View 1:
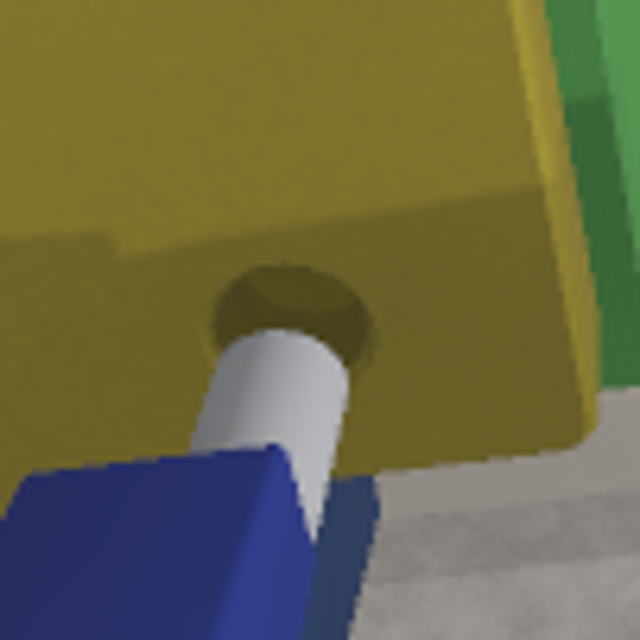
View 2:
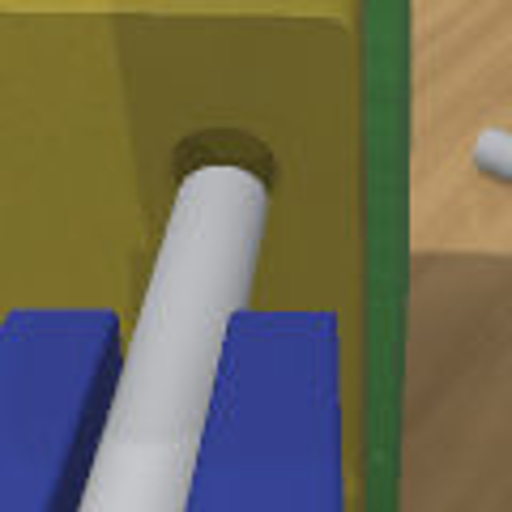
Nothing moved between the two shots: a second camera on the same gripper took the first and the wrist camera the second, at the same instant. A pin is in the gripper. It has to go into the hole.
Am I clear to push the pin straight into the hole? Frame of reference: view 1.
Yes. It's lined up and straight, so push it straight in.
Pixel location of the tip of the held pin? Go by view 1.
(281, 383)
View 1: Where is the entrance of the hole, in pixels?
(288, 335)
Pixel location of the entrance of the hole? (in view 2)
(223, 175)
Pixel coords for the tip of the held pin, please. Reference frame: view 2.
(222, 201)
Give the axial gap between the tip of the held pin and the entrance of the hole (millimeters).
3.0 mm
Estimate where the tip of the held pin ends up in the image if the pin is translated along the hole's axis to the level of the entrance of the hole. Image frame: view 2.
(230, 174)
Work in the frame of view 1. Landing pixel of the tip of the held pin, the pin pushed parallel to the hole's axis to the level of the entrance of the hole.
(291, 344)
